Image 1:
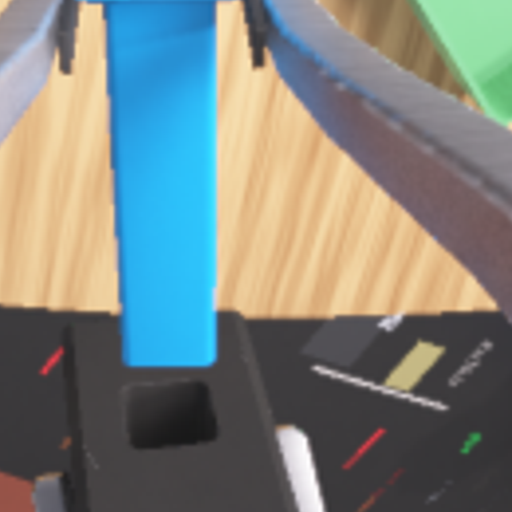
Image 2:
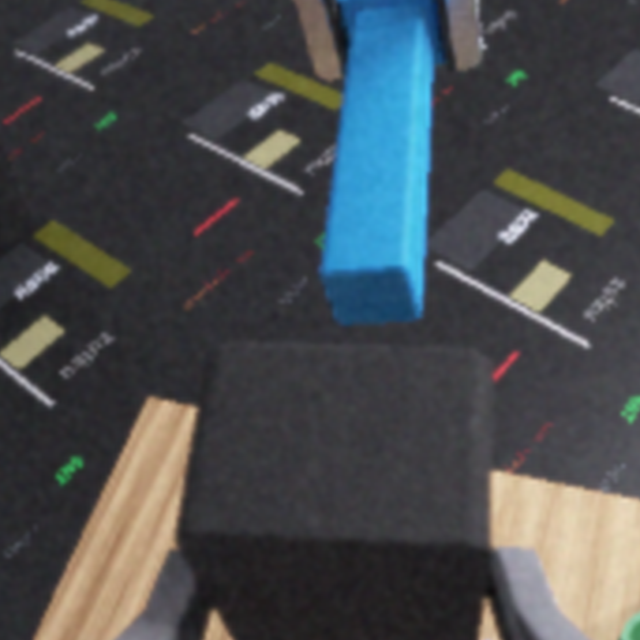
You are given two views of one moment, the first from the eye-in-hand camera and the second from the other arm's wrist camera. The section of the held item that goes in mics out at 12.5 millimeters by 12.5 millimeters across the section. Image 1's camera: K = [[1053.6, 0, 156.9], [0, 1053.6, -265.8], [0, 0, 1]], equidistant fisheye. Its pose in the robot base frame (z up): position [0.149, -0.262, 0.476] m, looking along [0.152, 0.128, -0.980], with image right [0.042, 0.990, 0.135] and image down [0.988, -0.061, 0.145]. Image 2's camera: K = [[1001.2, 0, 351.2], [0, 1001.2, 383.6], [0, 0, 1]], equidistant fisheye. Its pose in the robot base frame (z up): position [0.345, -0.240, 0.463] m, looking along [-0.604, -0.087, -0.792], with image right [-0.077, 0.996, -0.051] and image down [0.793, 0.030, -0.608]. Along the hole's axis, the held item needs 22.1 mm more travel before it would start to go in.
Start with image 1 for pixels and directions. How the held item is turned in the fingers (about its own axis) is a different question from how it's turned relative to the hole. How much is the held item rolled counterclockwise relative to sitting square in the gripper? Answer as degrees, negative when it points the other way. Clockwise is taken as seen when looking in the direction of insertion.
-1

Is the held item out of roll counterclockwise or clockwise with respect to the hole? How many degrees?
Clockwise, 8 deg

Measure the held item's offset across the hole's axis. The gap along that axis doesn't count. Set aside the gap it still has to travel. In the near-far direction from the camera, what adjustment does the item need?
Move it farther from the camera.
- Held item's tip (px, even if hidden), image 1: (168,337)
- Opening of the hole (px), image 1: (168,413)
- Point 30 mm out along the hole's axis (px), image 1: (164,281)
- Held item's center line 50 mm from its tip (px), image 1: (161,41)
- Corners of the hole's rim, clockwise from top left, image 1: (120,386), (204,377), (218,439), (129,449)
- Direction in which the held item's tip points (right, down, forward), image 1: [0.02, 0.97, 0.24]
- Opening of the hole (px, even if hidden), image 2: (361,451)
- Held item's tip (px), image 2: (371,299)
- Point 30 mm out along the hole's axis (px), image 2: (376,271)
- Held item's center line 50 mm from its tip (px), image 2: (390,68)
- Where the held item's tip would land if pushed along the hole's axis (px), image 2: (359,437)
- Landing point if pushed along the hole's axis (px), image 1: (171,430)

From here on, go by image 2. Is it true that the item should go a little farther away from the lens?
Yes

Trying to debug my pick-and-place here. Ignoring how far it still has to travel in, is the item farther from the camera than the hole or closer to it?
Closer
